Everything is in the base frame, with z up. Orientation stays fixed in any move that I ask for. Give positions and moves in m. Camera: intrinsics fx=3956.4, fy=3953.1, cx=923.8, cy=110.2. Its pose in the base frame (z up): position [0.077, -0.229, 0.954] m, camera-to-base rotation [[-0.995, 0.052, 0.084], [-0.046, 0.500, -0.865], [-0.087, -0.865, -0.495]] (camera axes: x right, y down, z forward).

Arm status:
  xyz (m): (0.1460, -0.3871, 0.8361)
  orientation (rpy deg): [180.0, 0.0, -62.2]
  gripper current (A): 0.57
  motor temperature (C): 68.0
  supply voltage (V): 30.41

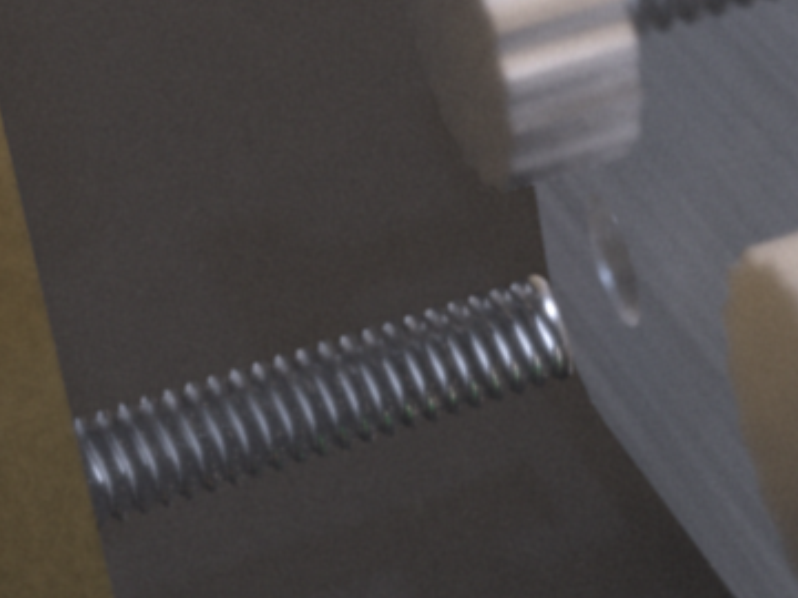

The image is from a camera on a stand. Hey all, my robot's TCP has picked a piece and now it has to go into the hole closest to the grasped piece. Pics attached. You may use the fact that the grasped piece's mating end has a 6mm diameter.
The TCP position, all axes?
(0.1460, -0.3871, 0.8361)
